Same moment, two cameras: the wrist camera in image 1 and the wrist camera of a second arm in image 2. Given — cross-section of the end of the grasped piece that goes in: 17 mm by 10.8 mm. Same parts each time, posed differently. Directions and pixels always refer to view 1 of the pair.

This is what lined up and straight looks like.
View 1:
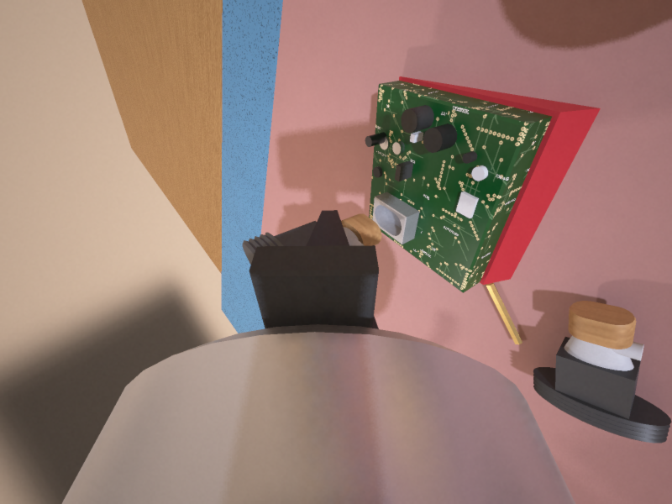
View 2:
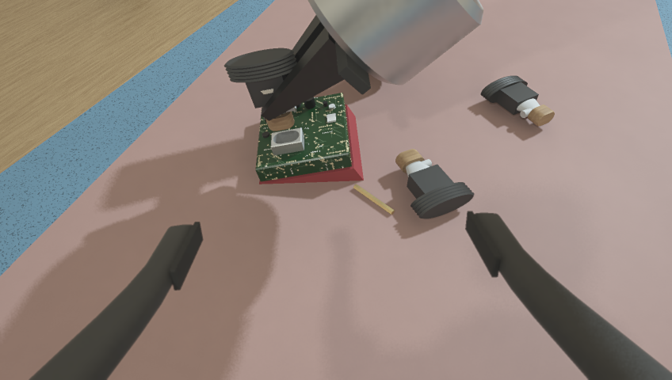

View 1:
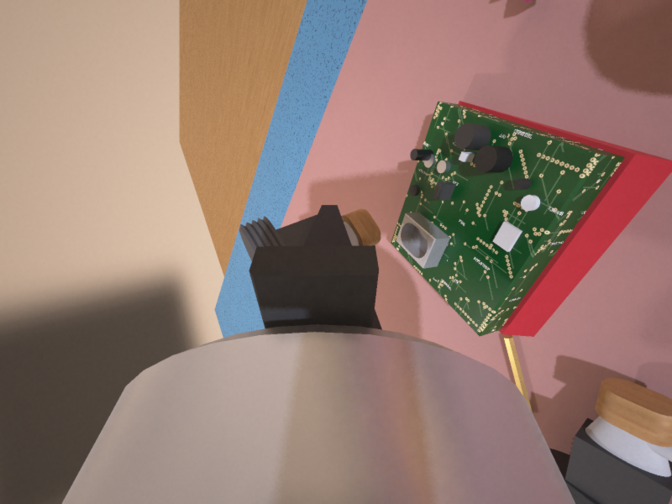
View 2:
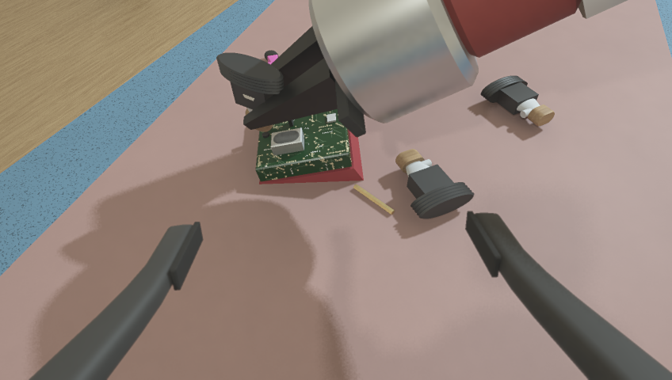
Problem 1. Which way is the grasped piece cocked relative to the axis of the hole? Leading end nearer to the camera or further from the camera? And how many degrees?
2° further
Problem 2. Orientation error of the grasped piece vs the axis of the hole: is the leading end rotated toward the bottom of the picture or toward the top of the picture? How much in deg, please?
16° up
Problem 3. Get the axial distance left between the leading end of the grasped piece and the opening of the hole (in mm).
14.1

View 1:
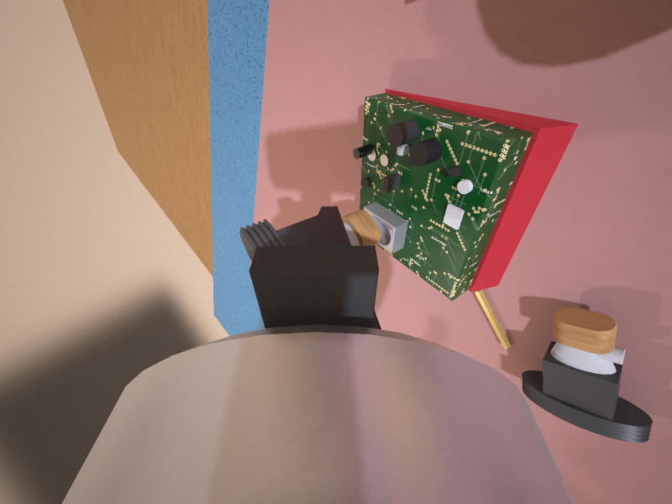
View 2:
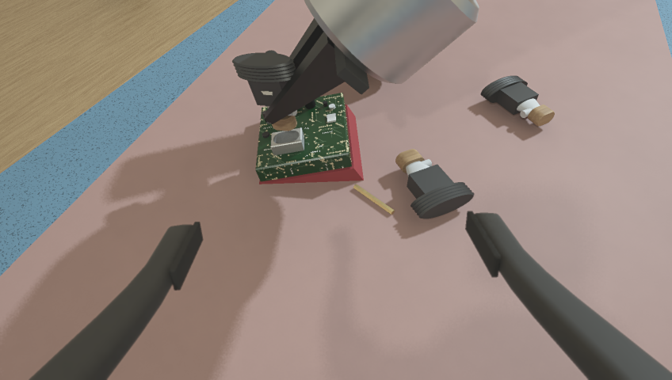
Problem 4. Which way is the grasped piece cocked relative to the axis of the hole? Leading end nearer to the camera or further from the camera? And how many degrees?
0°
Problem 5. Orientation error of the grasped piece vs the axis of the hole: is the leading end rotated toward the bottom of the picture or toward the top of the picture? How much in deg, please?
1° down
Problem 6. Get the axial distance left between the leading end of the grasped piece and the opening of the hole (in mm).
5.6
